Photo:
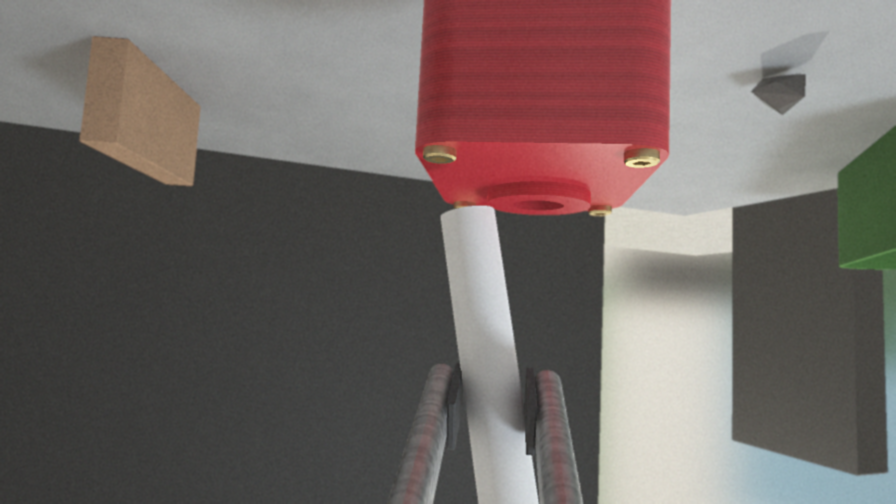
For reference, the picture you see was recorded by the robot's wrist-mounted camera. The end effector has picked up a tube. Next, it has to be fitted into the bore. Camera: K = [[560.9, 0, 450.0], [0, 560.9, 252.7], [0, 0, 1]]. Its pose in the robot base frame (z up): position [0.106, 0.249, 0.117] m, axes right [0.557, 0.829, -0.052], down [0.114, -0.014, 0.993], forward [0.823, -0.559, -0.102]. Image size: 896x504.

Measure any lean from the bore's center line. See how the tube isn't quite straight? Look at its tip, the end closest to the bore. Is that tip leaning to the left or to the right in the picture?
Left

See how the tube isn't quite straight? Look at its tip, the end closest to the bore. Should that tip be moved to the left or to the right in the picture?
Right

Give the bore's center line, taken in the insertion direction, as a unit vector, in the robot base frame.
[0.00, 0.00, -1.00]

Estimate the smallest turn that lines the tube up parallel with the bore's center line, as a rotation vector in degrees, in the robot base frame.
[11, -2, 0]

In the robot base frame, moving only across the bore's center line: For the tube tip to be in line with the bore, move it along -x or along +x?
+x

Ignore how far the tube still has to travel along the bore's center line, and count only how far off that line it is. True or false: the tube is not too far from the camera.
True

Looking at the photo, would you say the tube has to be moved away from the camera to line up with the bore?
Yes

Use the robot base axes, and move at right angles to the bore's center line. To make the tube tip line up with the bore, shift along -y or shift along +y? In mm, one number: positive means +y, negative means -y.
0

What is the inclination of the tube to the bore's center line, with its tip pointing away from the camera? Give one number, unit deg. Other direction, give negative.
3.7

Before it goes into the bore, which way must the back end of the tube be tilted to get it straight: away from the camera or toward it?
The back end must be tilted 3.7° away from the camera.
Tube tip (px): (467, 213)
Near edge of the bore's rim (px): (539, 200)
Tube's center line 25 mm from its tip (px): (484, 335)
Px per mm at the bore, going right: 3.9
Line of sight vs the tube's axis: 75.8°
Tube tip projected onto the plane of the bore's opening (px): (469, 175)
